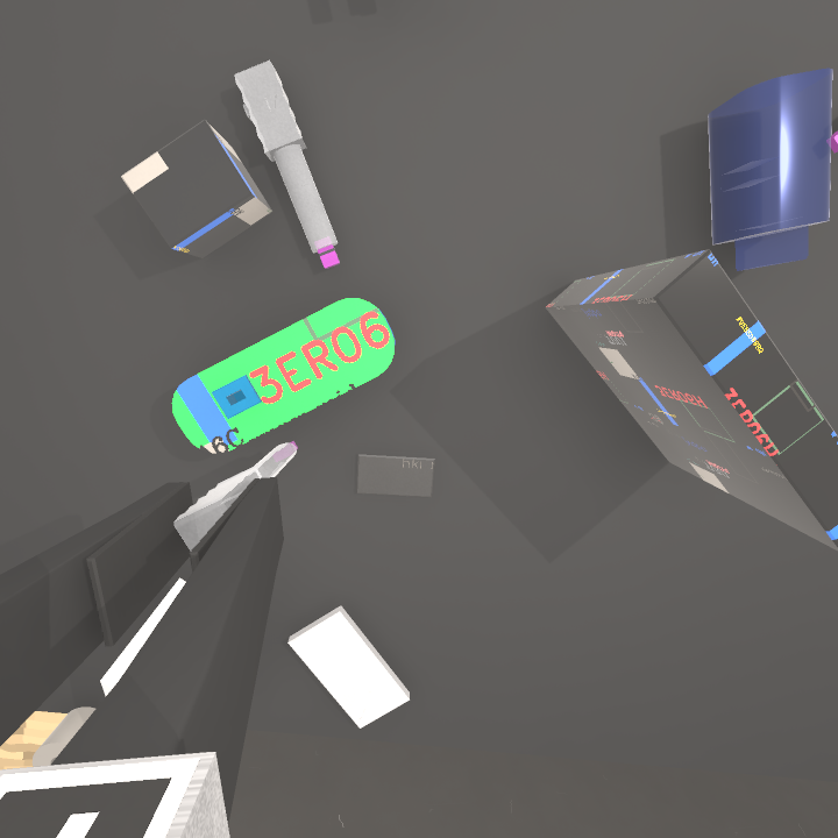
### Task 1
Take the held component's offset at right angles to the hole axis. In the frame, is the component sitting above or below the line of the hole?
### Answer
Below
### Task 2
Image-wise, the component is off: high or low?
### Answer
Low
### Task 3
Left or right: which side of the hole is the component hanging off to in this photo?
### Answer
right
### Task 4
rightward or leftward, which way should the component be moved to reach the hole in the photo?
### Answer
leftward
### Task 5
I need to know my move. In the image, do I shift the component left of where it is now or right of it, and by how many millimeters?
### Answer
Left of it, 17.9 mm
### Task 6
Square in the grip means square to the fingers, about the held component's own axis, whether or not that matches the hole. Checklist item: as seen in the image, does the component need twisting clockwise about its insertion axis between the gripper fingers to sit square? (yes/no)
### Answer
Yes
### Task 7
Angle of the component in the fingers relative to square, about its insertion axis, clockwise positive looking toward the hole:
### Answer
-24°
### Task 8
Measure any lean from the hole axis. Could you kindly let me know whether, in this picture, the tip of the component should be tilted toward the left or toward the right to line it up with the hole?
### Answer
The tip should be tilted toward the left.
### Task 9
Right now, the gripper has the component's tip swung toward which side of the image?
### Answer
Right
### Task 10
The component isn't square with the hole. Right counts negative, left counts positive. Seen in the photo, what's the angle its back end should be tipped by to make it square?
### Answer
-2°
